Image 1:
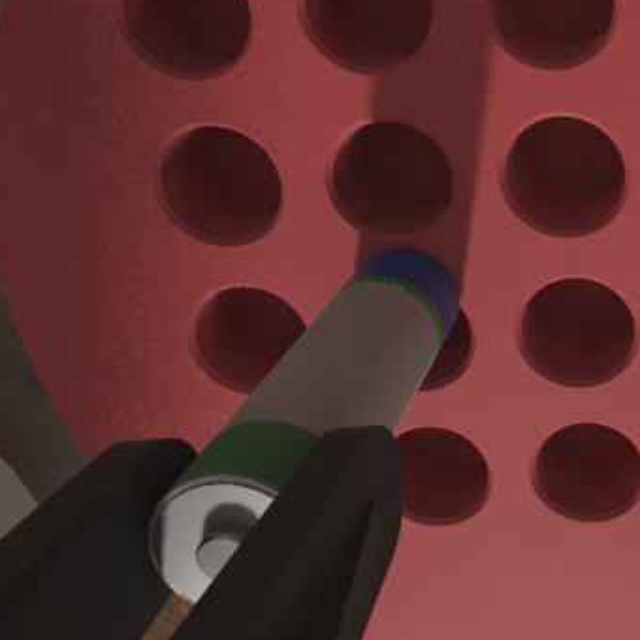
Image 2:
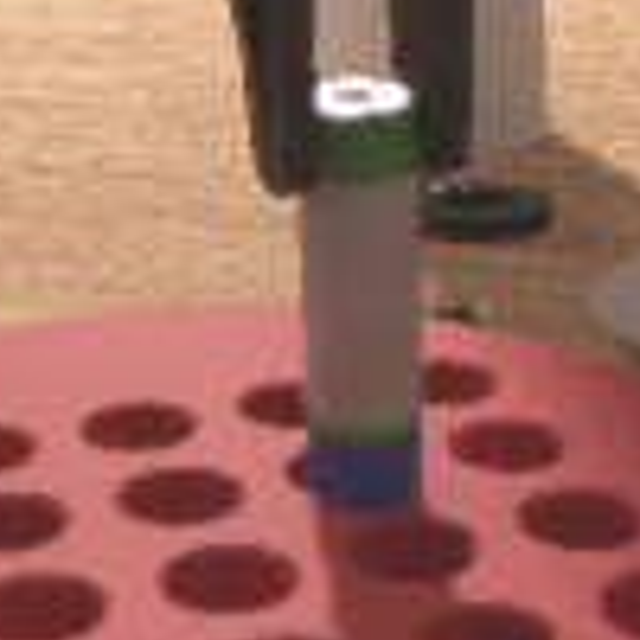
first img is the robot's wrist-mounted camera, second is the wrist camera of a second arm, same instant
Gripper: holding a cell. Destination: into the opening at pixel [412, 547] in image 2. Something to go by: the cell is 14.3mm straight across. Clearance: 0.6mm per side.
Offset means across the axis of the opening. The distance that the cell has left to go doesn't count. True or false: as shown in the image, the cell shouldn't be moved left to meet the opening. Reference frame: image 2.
True
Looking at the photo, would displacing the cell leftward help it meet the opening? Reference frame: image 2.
No
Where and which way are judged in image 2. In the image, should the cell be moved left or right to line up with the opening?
Right
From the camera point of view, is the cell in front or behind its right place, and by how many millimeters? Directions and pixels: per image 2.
Behind, 15.1 mm
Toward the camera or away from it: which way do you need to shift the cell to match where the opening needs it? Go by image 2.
Toward
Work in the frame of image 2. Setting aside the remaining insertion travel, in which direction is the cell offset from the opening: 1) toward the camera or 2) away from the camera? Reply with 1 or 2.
2
